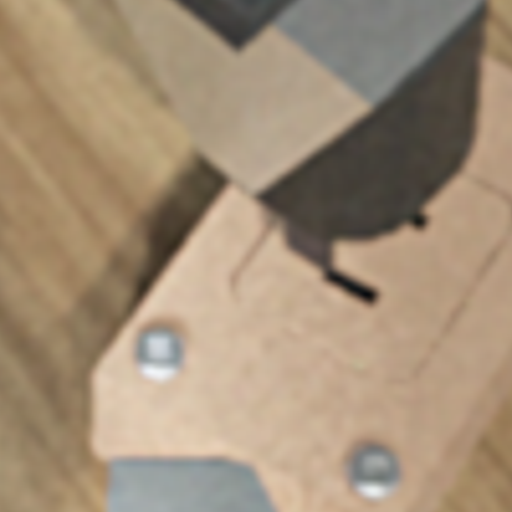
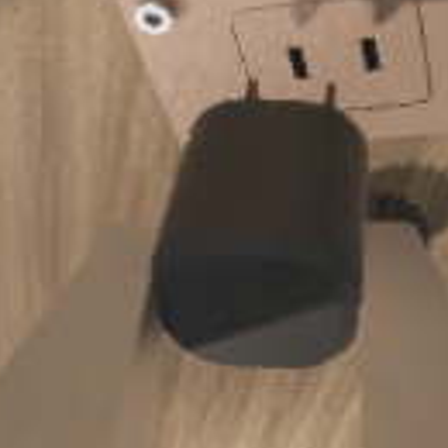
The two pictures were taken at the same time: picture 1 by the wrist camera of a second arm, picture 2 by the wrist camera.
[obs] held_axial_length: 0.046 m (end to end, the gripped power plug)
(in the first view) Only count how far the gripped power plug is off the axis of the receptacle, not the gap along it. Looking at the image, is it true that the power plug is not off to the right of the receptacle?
Yes

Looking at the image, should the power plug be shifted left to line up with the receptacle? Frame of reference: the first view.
No

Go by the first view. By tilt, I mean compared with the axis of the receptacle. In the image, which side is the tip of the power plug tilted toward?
Right

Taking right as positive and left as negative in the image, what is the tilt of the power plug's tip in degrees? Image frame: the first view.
5°

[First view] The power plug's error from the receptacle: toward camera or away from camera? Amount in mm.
Toward camera, 4.6 mm.

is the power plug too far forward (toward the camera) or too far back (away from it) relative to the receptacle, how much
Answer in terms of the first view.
too far forward, 4.6 mm

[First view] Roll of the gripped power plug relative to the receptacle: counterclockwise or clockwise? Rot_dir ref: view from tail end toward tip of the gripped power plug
clockwise

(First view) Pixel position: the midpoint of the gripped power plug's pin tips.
[343, 224]

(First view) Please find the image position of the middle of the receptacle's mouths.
[375, 248]

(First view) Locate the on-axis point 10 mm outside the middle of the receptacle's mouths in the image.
[384, 204]

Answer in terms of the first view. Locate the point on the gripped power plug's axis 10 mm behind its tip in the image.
[344, 175]

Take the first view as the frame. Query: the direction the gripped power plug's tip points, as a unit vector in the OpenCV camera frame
[0.08, 0.53, 0.84]

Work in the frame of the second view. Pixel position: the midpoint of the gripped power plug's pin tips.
[293, 95]

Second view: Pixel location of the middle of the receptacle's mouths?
[334, 59]

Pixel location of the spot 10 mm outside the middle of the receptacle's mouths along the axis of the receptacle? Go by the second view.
[331, 98]

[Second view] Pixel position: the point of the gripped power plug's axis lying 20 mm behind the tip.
[278, 178]

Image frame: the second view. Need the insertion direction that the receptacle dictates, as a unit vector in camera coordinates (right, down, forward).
[0.04, -0.74, 0.67]

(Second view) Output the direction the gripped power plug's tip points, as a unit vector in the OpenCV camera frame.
[0.07, -0.67, 0.73]

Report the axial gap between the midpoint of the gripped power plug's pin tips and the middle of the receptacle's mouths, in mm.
11.0

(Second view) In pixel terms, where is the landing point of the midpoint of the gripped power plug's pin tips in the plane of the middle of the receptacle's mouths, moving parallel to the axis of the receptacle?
[298, 51]

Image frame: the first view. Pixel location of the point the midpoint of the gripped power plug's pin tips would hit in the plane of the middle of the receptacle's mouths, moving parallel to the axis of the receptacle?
[334, 272]
